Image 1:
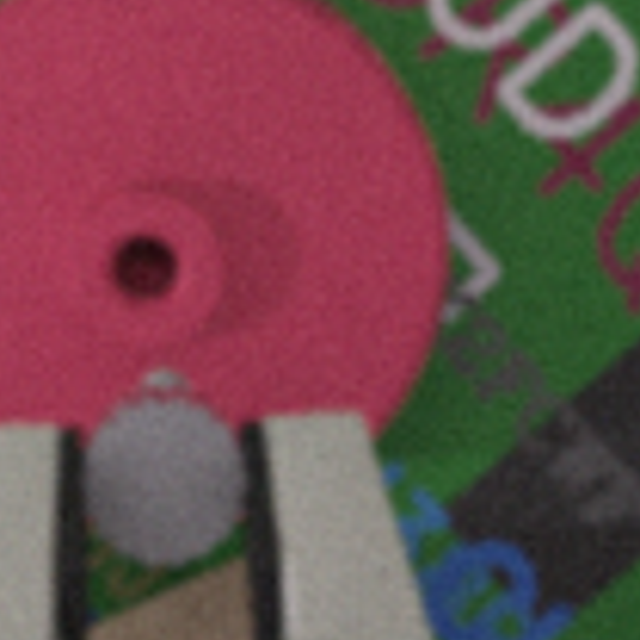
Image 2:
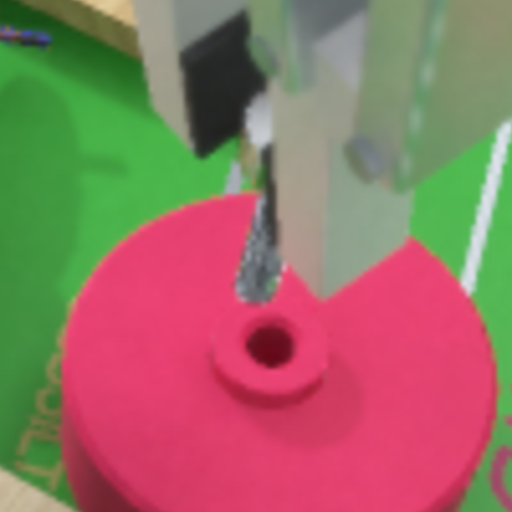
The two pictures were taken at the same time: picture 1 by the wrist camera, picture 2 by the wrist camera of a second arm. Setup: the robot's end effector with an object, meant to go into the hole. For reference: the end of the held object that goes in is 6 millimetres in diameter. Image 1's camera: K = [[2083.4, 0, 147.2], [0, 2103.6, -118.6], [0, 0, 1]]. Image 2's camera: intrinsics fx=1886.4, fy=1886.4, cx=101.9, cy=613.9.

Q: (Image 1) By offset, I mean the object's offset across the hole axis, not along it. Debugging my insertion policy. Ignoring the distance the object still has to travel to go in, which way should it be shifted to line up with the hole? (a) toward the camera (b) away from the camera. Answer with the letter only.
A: a
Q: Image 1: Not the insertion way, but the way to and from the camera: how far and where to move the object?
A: 7 mm closer to the camera
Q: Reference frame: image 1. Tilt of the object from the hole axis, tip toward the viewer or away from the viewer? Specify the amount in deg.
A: Away, 5°
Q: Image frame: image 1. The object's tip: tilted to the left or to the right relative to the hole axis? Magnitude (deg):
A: 0°
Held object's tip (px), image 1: [165, 398]
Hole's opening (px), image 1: [146, 271]
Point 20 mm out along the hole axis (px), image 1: [144, 324]
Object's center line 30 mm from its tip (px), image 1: [163, 478]
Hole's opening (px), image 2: [271, 342]
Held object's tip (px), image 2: [254, 289]
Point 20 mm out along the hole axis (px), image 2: [289, 260]
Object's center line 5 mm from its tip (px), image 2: [261, 265]
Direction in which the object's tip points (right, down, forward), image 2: [-0.12, 0.48, 0.87]
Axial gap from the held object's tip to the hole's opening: 21 mm
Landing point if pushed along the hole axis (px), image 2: [238, 374]
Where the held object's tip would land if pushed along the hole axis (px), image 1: [165, 337]
